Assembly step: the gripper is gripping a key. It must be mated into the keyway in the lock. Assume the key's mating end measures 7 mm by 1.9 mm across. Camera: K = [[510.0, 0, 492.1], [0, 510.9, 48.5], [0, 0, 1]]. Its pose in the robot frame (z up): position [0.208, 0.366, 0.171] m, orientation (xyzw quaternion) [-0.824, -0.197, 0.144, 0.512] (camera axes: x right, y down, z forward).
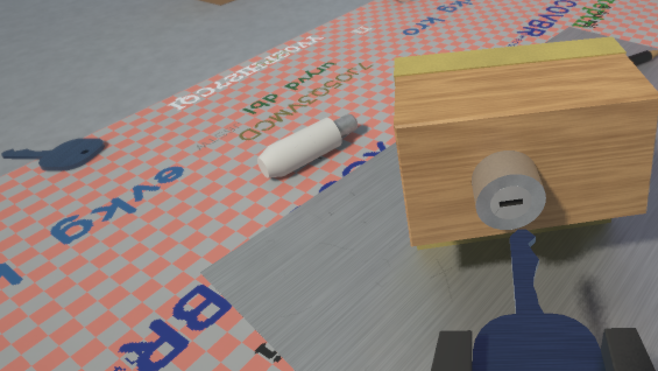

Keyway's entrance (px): [511, 202]
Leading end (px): [522, 231]
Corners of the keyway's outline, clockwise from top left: [499, 201], [523, 198], [523, 204], [499, 207]
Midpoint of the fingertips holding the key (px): [536, 349]
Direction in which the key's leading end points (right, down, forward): [-0.03, -0.34, 0.94]
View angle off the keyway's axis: 43 degrees
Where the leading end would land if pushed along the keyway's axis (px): [510, 189]
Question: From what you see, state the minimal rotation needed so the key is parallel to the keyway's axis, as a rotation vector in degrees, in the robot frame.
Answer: [5, 4, 7]
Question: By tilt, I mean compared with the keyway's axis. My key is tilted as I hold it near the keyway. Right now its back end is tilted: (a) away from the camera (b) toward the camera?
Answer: b
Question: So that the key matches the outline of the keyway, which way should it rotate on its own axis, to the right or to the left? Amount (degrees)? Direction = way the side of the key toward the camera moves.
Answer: Left, 3 degrees
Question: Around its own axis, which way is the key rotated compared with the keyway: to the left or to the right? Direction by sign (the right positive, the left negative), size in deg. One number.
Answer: 3
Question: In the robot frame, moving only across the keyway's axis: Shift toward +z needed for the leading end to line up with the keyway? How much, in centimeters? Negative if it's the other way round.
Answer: -0.52
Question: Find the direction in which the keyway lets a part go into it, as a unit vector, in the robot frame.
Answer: [-0.60, 0.80, 0.00]
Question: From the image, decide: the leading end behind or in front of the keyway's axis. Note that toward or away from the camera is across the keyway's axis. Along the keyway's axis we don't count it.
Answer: In front
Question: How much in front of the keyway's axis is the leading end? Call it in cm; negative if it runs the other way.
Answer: 0.51
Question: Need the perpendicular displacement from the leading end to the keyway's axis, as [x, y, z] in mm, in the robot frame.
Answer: [0.1, 0.0, -5.2]
